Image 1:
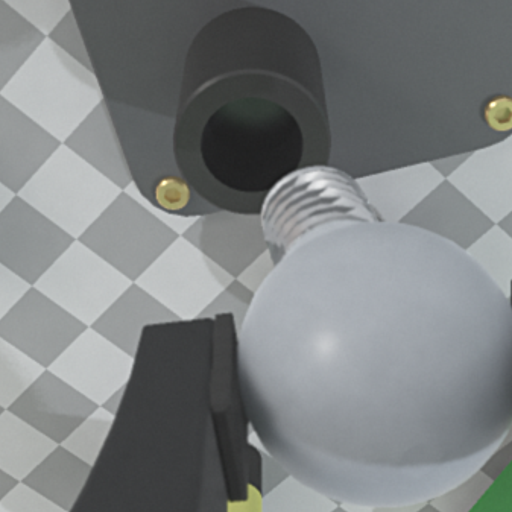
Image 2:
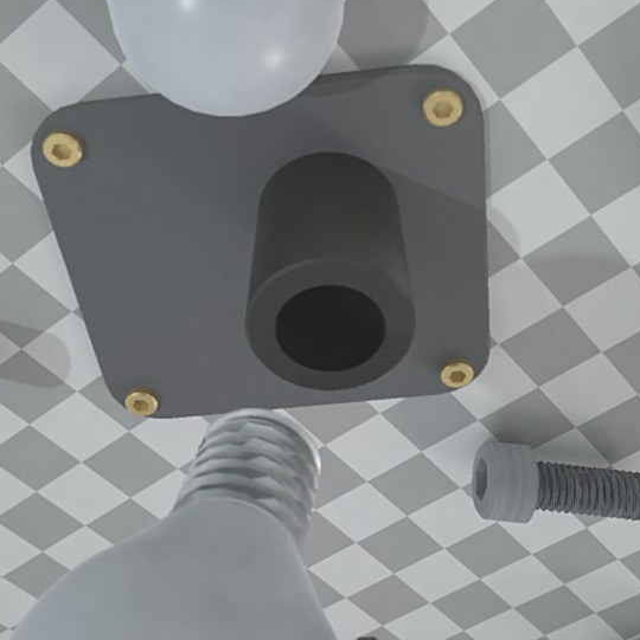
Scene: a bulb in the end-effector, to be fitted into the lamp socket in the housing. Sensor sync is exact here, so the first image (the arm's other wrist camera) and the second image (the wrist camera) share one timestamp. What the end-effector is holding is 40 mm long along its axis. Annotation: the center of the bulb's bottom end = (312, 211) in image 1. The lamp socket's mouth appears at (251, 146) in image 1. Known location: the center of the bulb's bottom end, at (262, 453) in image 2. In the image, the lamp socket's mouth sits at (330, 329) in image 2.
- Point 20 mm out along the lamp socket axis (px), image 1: (251, 221)
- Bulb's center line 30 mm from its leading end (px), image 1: (387, 384)
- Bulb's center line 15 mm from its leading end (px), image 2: (219, 584)
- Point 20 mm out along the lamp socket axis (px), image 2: (332, 466)
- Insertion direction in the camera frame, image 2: [0.00, -0.51, 0.86]
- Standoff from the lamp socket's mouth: 19 mm
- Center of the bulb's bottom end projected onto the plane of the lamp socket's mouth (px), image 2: (271, 327)
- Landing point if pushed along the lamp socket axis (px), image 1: (305, 141)
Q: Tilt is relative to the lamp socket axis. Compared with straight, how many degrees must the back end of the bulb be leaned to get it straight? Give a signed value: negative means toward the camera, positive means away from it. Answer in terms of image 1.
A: -4°
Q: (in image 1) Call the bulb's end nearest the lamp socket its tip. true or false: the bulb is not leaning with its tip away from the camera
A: true
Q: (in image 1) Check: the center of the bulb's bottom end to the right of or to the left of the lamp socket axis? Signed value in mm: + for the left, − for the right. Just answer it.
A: -7
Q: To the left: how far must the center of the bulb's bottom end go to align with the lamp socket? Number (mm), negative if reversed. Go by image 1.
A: +7
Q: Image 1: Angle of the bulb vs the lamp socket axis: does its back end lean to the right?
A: Yes
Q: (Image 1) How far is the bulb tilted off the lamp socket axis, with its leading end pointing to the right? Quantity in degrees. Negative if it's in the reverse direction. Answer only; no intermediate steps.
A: -10
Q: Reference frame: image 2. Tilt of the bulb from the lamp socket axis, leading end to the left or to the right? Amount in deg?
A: Right, 10°
